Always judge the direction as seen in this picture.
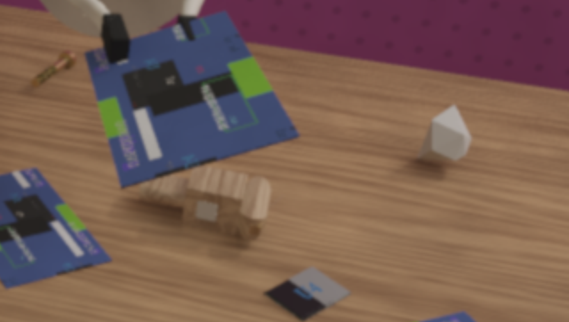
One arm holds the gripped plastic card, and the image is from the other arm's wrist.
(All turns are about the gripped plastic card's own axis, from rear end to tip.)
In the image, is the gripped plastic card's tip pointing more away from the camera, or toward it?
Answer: toward

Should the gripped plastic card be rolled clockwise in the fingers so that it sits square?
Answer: yes

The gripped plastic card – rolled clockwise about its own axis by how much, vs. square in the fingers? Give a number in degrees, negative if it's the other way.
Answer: -19
